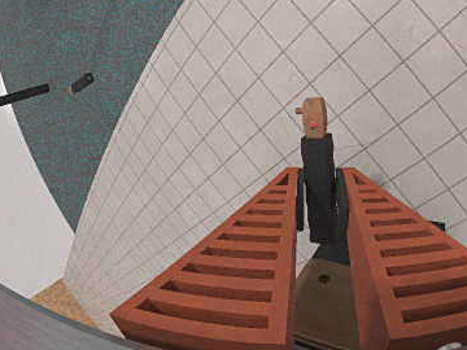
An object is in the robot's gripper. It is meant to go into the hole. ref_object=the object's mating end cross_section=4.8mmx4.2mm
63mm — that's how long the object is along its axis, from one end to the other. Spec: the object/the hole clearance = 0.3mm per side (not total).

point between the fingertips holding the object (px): [319, 179]
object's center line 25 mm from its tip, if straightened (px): [327, 198]
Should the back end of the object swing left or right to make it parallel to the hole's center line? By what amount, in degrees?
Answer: 5.6° right
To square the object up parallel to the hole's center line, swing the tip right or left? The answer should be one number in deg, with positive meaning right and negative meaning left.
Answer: -5.6
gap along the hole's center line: 13.3 mm
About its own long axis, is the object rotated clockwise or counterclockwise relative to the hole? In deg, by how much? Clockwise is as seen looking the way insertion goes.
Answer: Unclear from this view: probably between 1.0° clockwise and 37.0° counterclockwise. I'd look again from closer, or from another side.
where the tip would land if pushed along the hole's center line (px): [324, 266]
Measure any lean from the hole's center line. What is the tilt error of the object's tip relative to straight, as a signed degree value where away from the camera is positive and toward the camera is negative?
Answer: -7.2°
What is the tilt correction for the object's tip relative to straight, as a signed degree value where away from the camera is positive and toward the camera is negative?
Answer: +7.2°
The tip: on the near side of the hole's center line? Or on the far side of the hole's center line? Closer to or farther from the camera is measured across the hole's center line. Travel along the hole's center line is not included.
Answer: far side
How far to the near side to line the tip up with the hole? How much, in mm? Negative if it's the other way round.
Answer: 8.0
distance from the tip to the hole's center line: 8.0 mm
